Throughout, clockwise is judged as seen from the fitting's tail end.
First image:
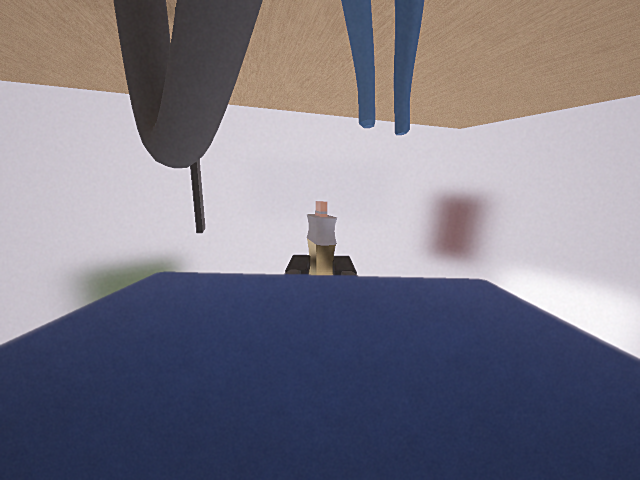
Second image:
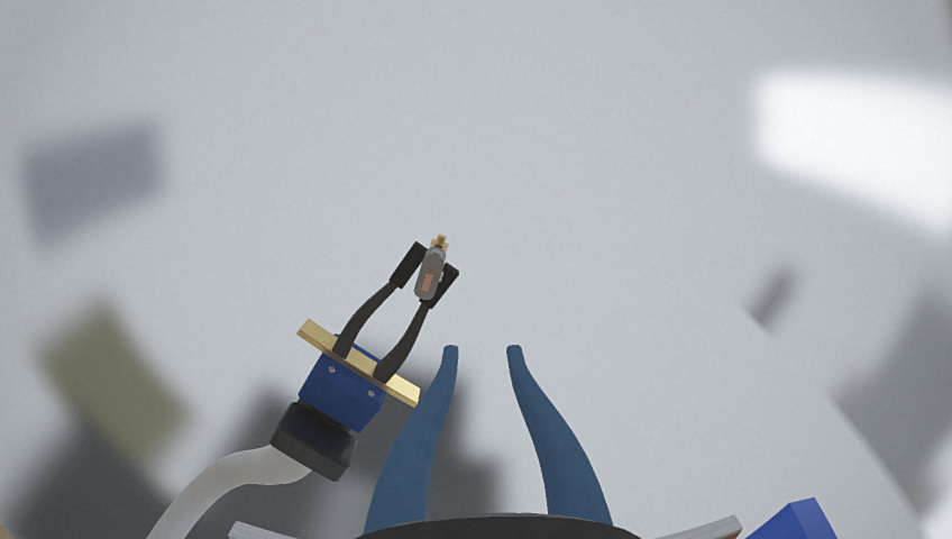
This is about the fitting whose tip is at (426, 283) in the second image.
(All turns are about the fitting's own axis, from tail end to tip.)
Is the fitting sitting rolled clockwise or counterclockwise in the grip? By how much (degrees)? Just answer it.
Clockwise, 18°

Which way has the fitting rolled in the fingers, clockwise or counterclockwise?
Clockwise
